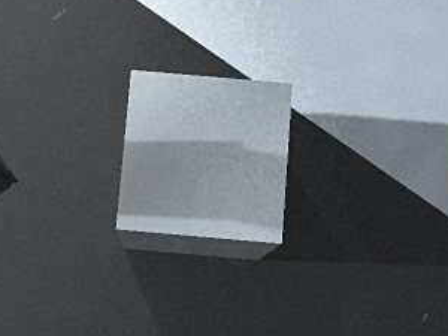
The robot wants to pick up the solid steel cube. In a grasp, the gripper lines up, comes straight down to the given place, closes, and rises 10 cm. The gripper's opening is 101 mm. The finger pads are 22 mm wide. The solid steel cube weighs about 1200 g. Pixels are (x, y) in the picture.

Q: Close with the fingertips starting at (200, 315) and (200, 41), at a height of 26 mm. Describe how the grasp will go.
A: It's held firmly, and lifts cleanly.
